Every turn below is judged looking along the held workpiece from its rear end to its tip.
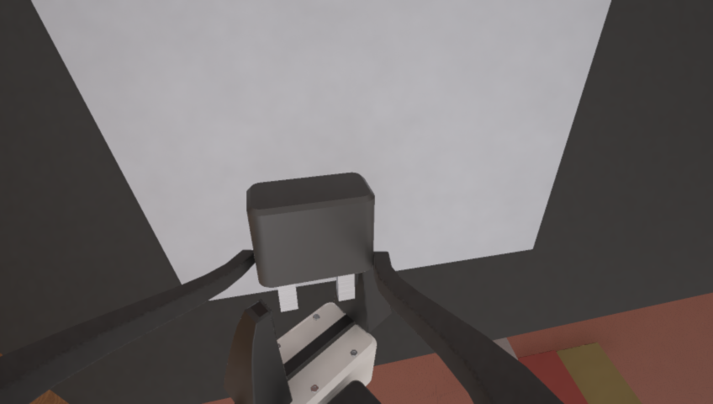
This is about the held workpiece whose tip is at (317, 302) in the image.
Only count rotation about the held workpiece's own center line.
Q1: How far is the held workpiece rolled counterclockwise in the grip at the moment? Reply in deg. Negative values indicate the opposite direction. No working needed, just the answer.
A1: 16
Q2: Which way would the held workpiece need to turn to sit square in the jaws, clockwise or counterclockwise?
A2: clockwise
